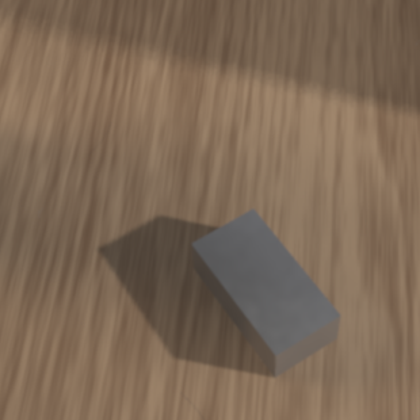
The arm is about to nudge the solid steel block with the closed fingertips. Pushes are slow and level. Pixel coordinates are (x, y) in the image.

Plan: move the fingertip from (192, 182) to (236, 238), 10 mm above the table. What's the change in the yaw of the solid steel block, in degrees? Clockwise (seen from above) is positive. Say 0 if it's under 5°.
0
